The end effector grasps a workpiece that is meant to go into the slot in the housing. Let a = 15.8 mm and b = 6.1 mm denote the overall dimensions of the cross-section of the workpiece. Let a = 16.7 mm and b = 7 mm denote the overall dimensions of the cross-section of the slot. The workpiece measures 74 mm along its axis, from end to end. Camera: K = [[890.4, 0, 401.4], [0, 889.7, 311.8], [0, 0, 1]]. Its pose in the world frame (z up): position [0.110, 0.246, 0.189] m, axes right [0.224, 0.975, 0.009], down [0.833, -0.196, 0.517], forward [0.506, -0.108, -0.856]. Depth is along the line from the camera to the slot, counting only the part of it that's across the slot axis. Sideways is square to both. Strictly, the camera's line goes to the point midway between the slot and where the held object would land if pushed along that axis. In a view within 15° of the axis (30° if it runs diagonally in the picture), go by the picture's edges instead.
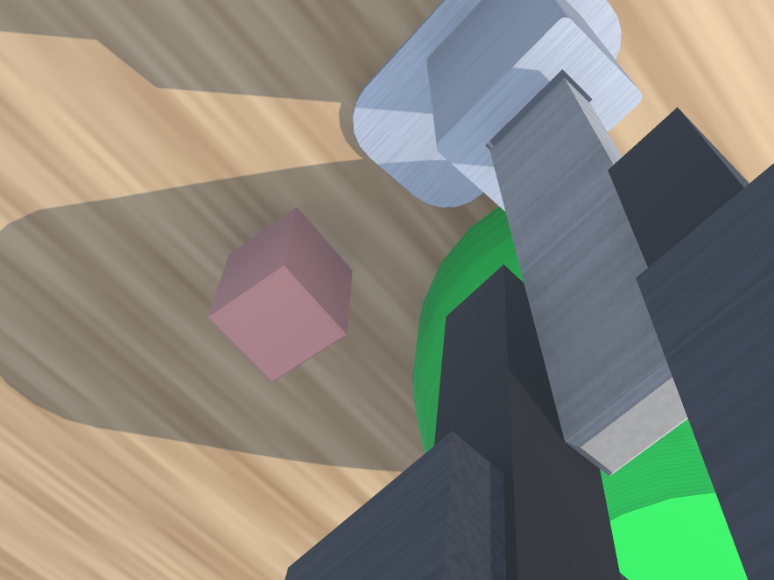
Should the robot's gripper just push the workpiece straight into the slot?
Yes. It's lined up and straight, so push it straight in.

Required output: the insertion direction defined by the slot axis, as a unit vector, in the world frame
[0.00, 0.00, -1.00]

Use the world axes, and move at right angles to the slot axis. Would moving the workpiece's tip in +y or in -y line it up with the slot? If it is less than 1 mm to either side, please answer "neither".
neither

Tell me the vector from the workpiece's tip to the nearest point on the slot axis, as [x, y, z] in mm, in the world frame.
[0.1, 0.1, 0.0]

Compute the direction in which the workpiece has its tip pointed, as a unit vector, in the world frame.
[0.00, 0.00, -1.00]
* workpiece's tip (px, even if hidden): [538, 125]
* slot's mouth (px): [538, 122]
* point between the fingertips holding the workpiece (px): [588, 248]
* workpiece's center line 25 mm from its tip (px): [565, 189]
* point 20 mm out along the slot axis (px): [558, 170]
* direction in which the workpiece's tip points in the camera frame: [-0.01, -0.52, 0.86]
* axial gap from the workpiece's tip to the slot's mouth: 0.0018 m
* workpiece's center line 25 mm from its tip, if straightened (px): [565, 189]
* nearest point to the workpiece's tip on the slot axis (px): [539, 126]
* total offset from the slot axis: 0.0001 m
